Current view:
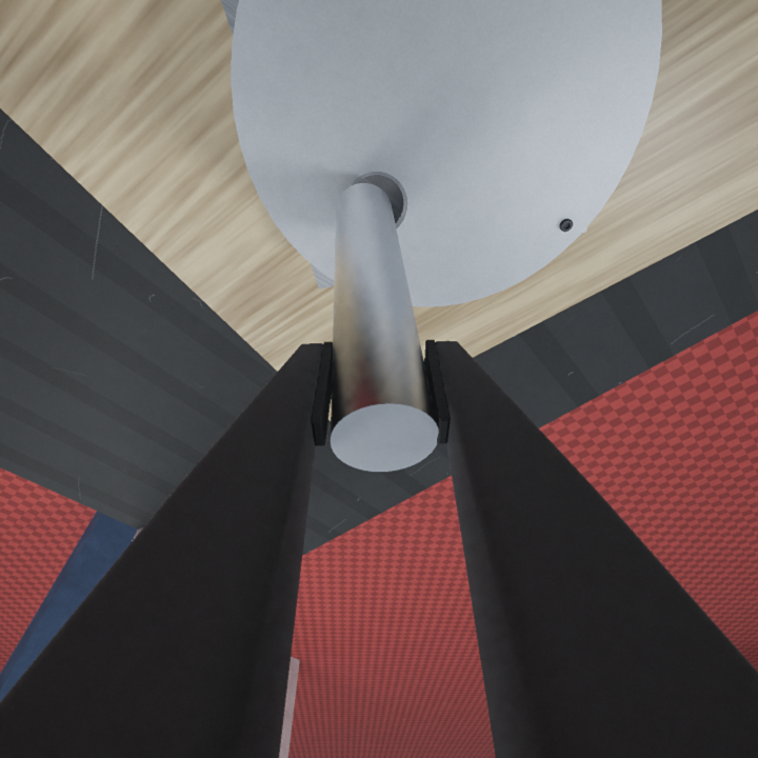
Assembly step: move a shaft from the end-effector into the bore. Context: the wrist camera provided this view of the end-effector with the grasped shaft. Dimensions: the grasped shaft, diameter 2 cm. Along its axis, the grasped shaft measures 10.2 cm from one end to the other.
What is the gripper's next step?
Swing the shaft's tail end 3° left and 6° to the near side, pivoting on its tip. Move the shaft 5 mm right. Then guide it straight in.
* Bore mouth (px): (376, 205)
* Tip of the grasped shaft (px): (363, 212)
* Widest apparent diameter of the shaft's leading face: 56 px
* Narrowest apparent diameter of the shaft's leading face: 55 px
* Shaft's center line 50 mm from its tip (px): (370, 287)
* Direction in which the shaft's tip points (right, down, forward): [-0.06, -0.69, 0.72]
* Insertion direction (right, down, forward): [-0.01, -0.62, 0.79]
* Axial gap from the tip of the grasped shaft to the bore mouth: 7 mm
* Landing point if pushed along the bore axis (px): (364, 205)
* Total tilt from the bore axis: 7°
